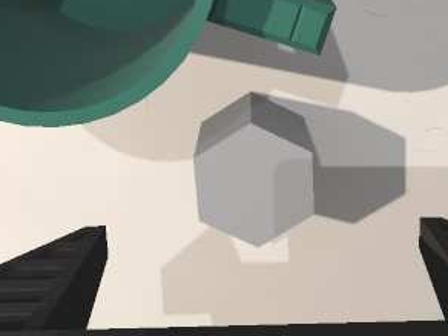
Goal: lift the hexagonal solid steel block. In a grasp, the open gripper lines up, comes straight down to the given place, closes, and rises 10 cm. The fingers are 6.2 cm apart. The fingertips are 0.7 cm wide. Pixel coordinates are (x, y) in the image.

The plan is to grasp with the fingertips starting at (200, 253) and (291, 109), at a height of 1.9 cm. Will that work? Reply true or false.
true
